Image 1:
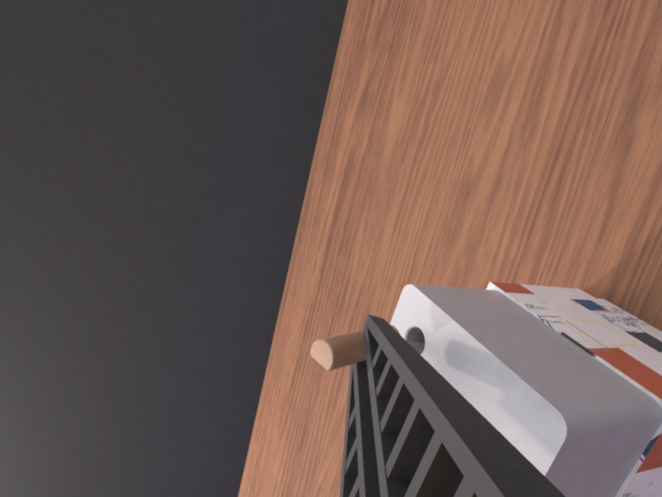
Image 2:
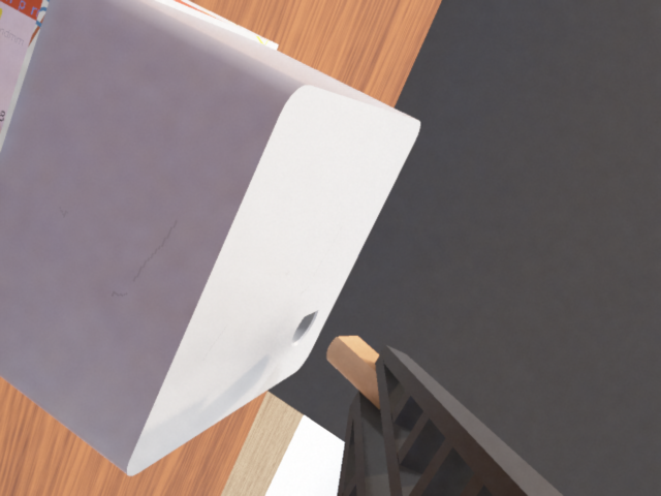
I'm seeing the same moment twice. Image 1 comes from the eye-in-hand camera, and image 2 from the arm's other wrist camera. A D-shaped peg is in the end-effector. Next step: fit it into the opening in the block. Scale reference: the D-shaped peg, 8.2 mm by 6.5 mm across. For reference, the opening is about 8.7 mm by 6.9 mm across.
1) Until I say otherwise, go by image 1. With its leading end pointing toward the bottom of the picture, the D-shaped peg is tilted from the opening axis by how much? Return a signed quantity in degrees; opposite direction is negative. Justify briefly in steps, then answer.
Leading end at (390, 338)
20 mm back along its center line: (345, 349)
If it were straight, that would be at (331, 338)
The difference has a component of 11.3 px toward the bottom of the picture
At about 3.79 px/mm, that's 11.3 / 3.79 = 3.0 mm
Its back end leans asin(3.0 / 20) = 9° that way, so its leading end points toward the top of the picture
=> -9

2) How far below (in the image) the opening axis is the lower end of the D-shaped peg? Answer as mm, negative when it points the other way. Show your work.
Leading end at (390, 338), opening at (414, 341)
Gap along the axis ≈ 7.9 mm
Pushed straight in, it lands at (411, 338)
Its miss has a component of 3.4 px toward the top of the picture
Scale that way ≈ 3.37 px/mm
Offset = 3.4 / 3.37 = 1.0 mm
=> -1.0

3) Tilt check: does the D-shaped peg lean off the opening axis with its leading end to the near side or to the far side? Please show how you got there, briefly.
If it were straight, the D-shaped peg would be seen about 54° from end-on
It's seen about 37° from end-on
Its back end leans 54 - 37 = 17° to the near side, so its leading end points to the far side
=> far side

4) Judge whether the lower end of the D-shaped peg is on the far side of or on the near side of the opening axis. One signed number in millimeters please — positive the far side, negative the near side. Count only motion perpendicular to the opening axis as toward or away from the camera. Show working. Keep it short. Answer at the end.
Image 1: leading end at (390, 338), opening at (414, 341)
Image 2: leading end at (341, 344), opening at (305, 325)
Let g be the gap along the axis, d the offset away from image 1's camera, and s the offset downward in image 1
s ≈ -1.0 mm
In image 1 it looks 7.0 mm out along the axis: 0.77 g + 0.63 d = 7.0
In image 2 it looks -0.6 mm across the axis (down is positive): -0.83 d - 0.55 s = -0.6
Solving: g = 8.0 mm, d = 1.4 mm
=> +1.4
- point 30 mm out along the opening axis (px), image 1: (327, 342)
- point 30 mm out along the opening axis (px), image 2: (435, 407)
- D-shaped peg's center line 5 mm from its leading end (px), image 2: (358, 360)
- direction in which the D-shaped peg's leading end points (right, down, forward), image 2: [-0.64, -0.52, 0.56]
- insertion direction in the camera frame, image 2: [-0.83, -0.48, 0.28]
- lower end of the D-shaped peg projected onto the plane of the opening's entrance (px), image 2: (308, 324)

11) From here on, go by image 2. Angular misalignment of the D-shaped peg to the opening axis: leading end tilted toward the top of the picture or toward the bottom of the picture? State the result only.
up

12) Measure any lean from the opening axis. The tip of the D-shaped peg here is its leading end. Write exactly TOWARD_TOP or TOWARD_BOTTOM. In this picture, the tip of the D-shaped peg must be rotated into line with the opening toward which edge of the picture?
TOWARD_BOTTOM
